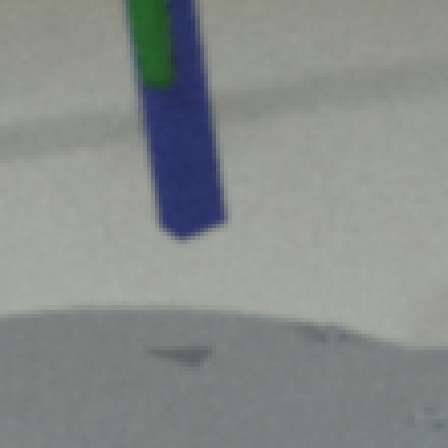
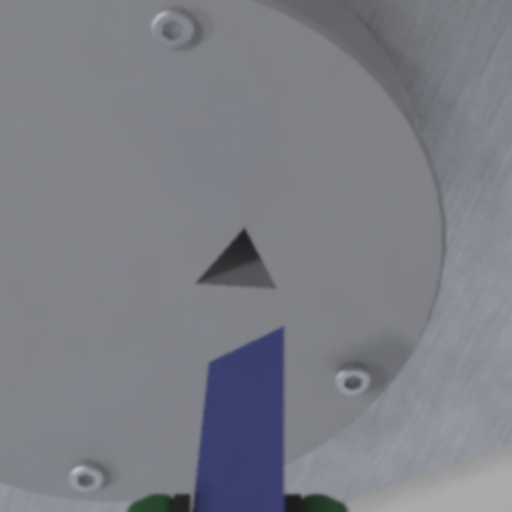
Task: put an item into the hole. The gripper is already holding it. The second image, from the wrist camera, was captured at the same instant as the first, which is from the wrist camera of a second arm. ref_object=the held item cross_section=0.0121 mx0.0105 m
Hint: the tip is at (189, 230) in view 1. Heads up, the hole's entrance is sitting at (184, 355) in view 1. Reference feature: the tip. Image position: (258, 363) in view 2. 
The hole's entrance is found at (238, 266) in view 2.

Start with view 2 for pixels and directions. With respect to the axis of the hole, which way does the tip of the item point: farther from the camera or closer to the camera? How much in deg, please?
9 degrees farther
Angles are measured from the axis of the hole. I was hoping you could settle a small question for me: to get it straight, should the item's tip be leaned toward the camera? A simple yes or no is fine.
Yes
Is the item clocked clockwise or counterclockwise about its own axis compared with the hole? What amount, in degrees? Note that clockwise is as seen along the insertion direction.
24 degrees clockwise
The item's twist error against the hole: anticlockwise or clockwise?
The twist error is clockwise.
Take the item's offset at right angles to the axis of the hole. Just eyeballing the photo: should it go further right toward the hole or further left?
It should go further left.
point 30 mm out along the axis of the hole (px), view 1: (188, 181)
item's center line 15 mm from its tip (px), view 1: (177, 145)
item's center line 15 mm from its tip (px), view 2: (256, 433)
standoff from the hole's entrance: 21.3 mm
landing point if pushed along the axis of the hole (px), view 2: (249, 266)
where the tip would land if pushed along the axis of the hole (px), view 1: (186, 352)
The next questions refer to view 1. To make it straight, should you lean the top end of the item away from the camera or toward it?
away
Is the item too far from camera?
Yes
